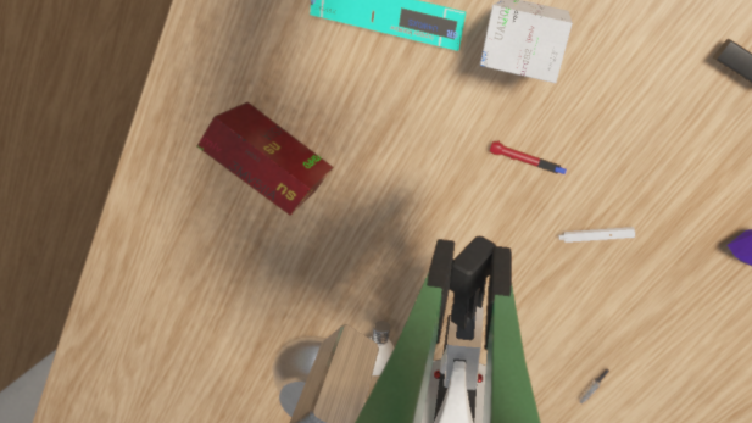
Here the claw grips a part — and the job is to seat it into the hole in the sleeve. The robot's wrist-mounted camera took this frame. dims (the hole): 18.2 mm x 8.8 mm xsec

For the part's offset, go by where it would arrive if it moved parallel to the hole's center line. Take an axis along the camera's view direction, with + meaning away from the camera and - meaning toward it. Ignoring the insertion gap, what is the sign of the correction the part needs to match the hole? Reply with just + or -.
+
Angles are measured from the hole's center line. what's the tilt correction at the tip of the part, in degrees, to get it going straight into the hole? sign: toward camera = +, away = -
+7°
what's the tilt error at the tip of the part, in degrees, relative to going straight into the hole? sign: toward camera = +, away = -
-7°
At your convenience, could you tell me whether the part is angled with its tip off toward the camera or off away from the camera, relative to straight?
Away
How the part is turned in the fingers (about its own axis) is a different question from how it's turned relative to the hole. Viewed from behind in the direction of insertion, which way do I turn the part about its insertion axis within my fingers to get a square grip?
Anticlockwise
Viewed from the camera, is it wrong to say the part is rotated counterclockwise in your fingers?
Yes
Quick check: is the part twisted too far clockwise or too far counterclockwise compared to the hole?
clockwise
